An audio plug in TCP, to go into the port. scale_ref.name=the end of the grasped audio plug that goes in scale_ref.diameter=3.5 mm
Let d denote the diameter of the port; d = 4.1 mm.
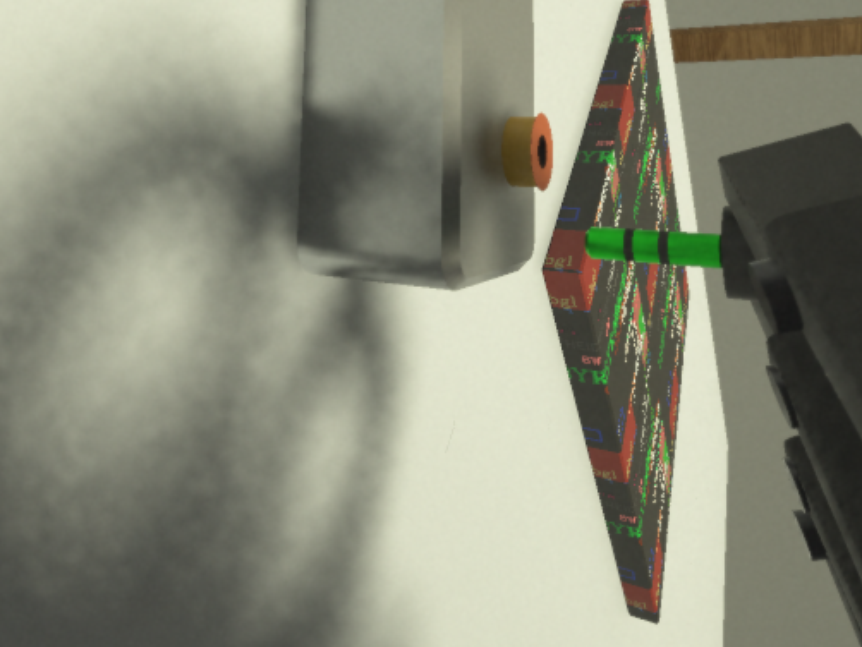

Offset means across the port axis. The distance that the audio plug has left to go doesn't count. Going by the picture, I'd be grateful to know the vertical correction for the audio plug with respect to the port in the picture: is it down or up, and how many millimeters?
Up, 10.2 mm
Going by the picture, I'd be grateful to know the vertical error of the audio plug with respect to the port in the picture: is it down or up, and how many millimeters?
Down, 10.2 mm
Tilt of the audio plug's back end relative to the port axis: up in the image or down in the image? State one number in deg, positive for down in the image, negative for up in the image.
0
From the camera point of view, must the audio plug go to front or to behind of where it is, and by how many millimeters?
To behind, 1.3 mm
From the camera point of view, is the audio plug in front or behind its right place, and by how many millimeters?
In front, 1.3 mm
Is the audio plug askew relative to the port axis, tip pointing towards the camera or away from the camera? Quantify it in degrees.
away, 2°
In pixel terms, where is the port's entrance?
(542, 151)
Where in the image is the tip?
(587, 242)
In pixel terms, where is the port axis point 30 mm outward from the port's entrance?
(842, 155)
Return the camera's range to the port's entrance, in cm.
9.2 cm
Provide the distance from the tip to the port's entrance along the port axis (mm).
5.5 mm
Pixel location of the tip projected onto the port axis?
(589, 152)
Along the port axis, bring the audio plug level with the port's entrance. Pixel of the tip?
(539, 238)
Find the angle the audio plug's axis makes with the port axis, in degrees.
2°
